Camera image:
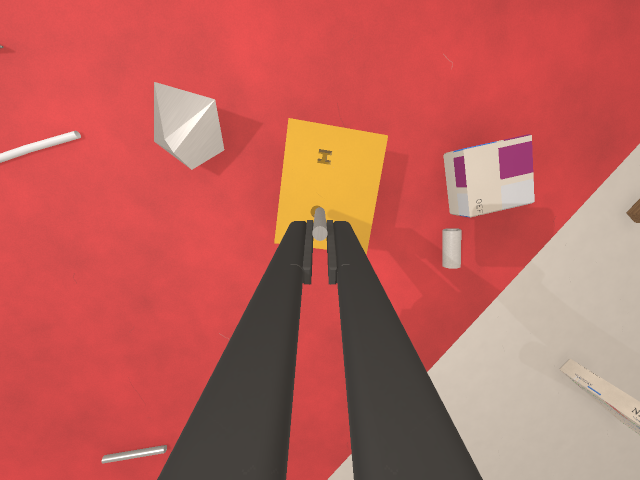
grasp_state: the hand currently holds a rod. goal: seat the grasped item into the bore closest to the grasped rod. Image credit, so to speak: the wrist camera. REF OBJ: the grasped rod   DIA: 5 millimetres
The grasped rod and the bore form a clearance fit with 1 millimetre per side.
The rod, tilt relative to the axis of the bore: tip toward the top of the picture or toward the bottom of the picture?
Up
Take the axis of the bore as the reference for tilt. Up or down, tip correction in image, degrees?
Down 4°
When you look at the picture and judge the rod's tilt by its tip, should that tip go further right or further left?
The tip should go further left.
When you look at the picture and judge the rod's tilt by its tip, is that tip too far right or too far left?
The tip is too far right.
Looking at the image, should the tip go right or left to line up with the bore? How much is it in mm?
Left, 0.8 mm
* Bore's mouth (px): (316, 211)
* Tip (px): (319, 212)
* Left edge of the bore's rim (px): (310, 211)
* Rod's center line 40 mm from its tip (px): (319, 229)
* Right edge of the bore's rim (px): (323, 211)
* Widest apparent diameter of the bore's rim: 13 px
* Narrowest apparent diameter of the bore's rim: 13 px
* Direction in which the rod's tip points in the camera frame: [0.00, -0.26, 0.97]
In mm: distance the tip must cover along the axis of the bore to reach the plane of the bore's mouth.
Hard to tell from nearly end-on: probably 0 to 13 mm. A look from the side would help.
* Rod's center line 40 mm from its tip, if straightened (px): (329, 222)
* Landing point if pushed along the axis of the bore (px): (318, 210)
